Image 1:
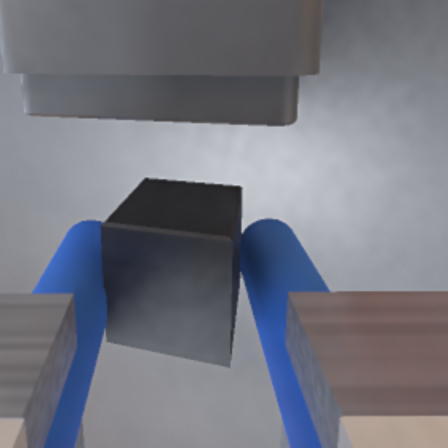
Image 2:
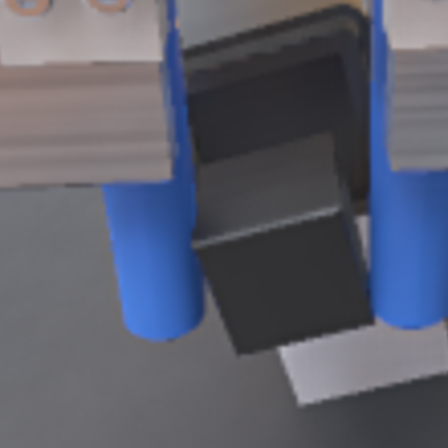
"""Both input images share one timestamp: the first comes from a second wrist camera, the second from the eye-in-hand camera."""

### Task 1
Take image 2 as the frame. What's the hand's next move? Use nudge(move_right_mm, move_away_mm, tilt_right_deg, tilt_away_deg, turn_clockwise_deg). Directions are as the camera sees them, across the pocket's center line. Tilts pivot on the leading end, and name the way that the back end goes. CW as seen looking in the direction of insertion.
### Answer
nudge(0.0, -0.1, 0, 0, 0)
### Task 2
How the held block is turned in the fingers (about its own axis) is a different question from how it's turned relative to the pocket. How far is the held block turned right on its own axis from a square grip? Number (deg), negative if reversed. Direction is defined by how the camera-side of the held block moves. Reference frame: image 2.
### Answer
-14
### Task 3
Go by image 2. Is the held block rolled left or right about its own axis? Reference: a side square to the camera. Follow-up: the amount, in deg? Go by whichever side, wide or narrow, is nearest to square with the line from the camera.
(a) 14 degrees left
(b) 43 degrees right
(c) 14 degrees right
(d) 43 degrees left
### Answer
a
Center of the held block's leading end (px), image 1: (179, 201)
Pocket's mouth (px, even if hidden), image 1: (178, 99)
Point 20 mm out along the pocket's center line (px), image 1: (179, 215)
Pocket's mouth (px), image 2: (280, 148)
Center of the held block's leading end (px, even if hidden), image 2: (283, 203)
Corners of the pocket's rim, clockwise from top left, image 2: (175, 98), (340, 52), (378, 195), (228, 233)
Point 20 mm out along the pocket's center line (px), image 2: (283, 211)
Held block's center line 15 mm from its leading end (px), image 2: (285, 260)
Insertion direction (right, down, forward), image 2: [-0.02, -0.56, 0.83]
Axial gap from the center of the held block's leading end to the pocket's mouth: 17.6 mm
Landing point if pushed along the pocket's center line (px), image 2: (281, 148)
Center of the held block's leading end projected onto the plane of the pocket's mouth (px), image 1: (178, 99)
